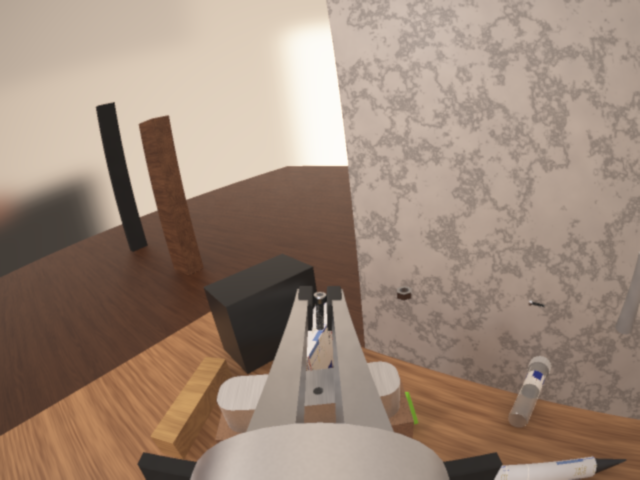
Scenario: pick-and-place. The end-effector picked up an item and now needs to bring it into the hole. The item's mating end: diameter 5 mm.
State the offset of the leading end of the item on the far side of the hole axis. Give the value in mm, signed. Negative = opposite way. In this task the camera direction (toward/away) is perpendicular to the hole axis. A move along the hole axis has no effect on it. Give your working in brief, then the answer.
Lower end at [320, 328], hole at [318, 390]
Gap along the axis ≈ 9.2 mm
Pushed straight in, it lands at [321, 340]
Its miss has a component of 48.8 px away from the camera
Scale that way ≈ 1.18 px/mm
Offset = 48.8 / 1.18 = 41.4 mm
Answer: +41.4
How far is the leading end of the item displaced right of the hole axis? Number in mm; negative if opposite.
+6.8
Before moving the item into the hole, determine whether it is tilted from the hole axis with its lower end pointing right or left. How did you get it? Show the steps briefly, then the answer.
Lower end at [320, 328]
20 mm back along its center line: [320, 298]
If it were straight, that would be at [315, 299]
The difference has a component of 4.9 px right
At about 1.79 px/mm, that's 4.9 / 1.79 = 2.7 mm
Its top leans asin(2.7 / 20) = 8° that way, so its lower end points left
Answer: left
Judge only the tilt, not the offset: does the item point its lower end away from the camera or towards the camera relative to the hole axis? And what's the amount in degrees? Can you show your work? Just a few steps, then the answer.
If it were straight, the item would be seen about 54° from end-on
It's seen about 59° from end-on
Its top leans 59 - 54 = 5° away from the camera, so its lower end points towards the camera
Answer: towards, 5°
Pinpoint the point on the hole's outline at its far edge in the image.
[317, 387]
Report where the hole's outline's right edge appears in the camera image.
[323, 390]
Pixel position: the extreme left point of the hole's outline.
[313, 391]
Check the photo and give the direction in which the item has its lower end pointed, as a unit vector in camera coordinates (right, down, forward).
[0.00, 0.96, 0.28]
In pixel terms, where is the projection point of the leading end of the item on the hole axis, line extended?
[315, 378]
